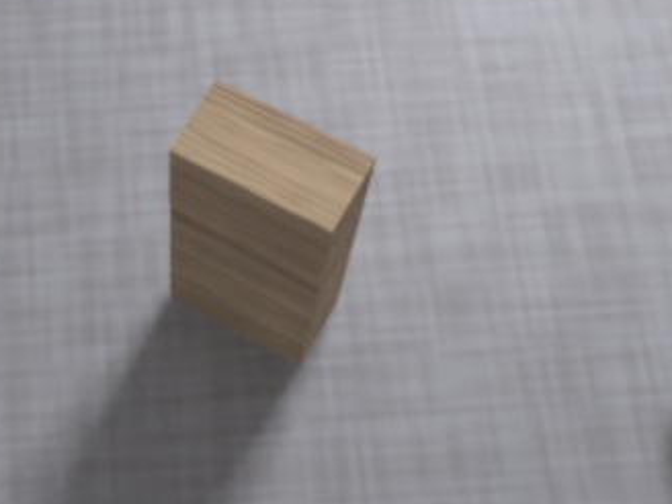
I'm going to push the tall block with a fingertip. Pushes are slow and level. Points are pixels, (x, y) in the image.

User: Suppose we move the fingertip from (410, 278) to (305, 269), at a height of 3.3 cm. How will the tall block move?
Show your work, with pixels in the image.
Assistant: In the image, it goes mostly left.
The center of mass is at (262, 234). Projected to the push's height, it's at (258, 265).
The push's line passes through the center of mass.
Pushing left, through the center of mass, slides it with almost no turn.
Answer: It slides along with almost no turn.
